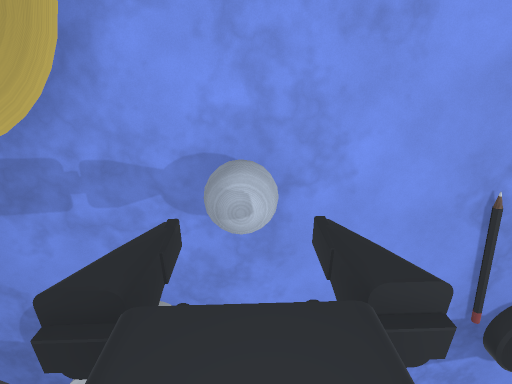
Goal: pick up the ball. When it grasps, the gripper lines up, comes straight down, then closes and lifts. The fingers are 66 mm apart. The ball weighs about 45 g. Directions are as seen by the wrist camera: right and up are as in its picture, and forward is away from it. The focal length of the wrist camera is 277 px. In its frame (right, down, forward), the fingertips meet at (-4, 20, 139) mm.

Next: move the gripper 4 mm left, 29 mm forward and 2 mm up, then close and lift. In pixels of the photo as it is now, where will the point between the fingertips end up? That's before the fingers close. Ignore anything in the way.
(243, 221)

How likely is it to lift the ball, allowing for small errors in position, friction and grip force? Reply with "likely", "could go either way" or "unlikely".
unlikely

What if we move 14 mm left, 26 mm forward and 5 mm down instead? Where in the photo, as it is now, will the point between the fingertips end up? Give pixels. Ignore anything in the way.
(224, 234)

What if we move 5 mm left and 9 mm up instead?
(237, 214)

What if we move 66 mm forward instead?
(250, 218)

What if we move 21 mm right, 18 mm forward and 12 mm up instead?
(285, 205)

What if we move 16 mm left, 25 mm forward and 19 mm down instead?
(221, 257)

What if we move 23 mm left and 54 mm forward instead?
(217, 220)

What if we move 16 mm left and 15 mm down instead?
(215, 260)

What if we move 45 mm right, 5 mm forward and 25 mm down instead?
(333, 278)
